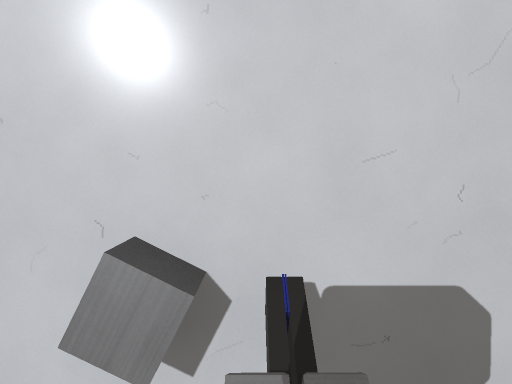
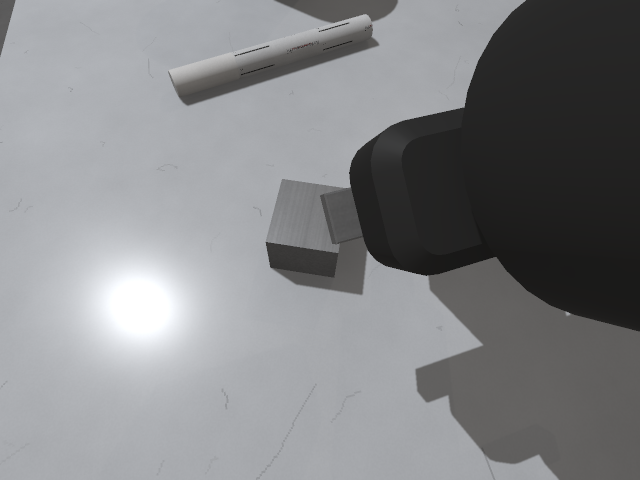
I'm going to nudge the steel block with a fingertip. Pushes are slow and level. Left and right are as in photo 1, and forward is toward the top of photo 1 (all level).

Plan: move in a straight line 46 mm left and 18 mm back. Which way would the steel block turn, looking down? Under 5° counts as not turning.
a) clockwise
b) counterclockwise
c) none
a
